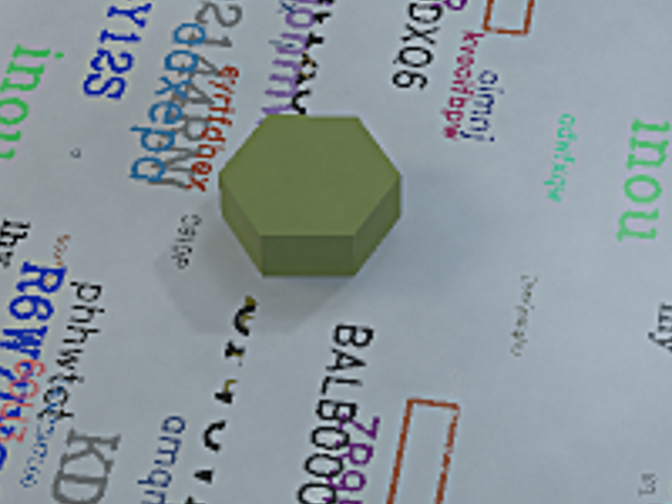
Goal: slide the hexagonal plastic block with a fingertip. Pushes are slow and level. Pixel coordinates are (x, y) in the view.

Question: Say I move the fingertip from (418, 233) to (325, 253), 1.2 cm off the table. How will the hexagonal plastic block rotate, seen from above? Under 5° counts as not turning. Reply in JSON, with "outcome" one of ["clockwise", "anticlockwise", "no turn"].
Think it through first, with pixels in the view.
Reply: In the view, it goes mostly left.
The center of mass is at (310, 195).
The push's line passes below the center of mass.
Pushing left, below the center of mass, turns it clockwise.
Answer: {"outcome": "clockwise"}
